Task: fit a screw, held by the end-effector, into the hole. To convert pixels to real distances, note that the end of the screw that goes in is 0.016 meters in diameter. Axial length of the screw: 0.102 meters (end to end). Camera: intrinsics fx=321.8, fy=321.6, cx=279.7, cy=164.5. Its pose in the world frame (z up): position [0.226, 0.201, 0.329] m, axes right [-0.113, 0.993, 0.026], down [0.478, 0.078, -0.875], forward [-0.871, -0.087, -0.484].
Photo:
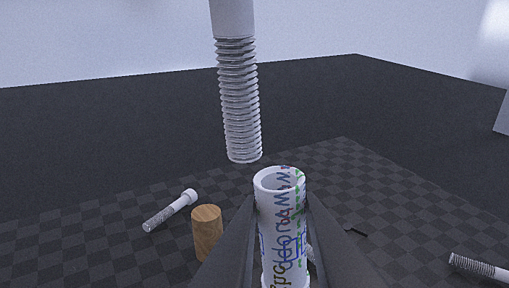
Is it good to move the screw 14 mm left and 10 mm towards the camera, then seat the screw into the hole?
No. That move goes the wrong way. Swing the screw's back end 2 degrees away from the camera, pivoting on its leading end. Move the screw 14 mm right and 10 mm towards the camera. Then slide it straight in.
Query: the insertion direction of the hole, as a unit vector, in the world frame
[-0.01, 0.08, -1.00]
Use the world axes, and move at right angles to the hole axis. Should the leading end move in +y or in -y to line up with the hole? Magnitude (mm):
+y, 16 mm
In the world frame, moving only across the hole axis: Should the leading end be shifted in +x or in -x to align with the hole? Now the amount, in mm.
+x, 7 mm
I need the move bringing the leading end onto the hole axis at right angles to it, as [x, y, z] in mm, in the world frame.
[7.3, 15.9, 1.2]
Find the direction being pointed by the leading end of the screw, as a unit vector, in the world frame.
[-0.04, 0.04, -1.00]
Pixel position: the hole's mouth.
(279, 177)
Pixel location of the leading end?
(245, 155)
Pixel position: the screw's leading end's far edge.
(245, 147)
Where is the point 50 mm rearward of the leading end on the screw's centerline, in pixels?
(234, 38)
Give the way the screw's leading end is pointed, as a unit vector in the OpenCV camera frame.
[0.02, 0.86, 0.52]
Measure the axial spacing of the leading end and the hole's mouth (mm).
7 mm
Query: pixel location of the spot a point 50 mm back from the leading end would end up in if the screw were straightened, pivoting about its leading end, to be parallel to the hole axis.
(231, 37)
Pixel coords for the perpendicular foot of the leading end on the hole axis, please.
(278, 163)
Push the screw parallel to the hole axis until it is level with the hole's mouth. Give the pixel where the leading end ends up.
(246, 168)
